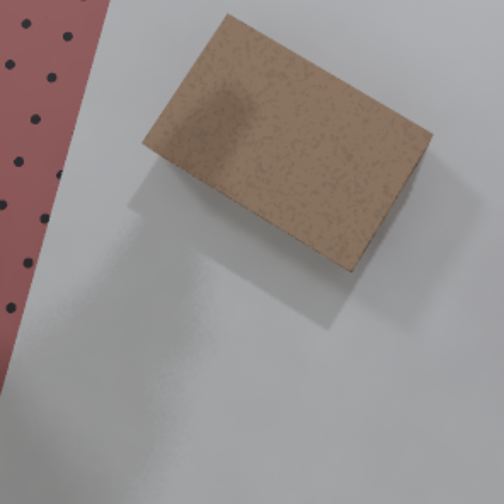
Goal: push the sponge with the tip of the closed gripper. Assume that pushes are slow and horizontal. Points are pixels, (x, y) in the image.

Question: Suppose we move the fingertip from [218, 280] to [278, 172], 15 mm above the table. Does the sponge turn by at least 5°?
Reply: No
